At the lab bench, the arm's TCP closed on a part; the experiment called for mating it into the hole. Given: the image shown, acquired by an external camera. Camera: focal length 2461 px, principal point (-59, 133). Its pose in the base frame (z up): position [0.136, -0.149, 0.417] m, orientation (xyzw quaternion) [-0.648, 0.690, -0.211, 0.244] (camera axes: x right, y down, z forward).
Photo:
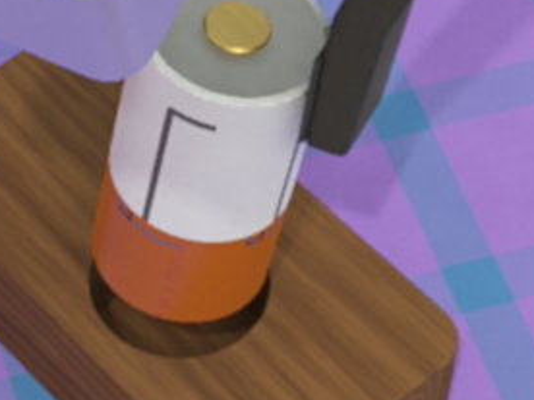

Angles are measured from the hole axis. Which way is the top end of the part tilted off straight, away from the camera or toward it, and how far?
Away from the camera, 3 degrees

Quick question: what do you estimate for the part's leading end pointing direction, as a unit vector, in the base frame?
[-0.04, 0.15, -0.99]

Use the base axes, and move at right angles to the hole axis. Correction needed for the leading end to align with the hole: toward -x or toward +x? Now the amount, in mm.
0 mm

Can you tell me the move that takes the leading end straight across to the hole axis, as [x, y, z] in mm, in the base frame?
[0.4, -0.1, 0.0]

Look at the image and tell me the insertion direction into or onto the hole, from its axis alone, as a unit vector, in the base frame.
[0.00, 0.00, -1.00]

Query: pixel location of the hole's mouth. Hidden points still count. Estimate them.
(179, 281)

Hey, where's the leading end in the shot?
(179, 251)

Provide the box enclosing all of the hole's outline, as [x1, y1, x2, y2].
[88, 207, 270, 358]

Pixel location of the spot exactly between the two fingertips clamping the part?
(225, 80)

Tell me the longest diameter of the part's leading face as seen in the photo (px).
178 px

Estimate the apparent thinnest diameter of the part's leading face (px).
138 px

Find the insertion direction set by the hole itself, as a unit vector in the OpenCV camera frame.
[0.06, 0.61, 0.79]

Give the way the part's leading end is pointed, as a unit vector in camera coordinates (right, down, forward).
[-0.08, 0.64, 0.76]

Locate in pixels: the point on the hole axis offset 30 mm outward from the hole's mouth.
(181, 188)

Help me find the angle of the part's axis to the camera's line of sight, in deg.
39°

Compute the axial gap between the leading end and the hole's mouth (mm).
11 mm

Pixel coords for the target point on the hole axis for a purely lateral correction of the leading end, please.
(179, 249)

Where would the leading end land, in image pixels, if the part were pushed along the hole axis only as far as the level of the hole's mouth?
(179, 282)

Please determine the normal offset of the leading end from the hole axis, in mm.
0 mm
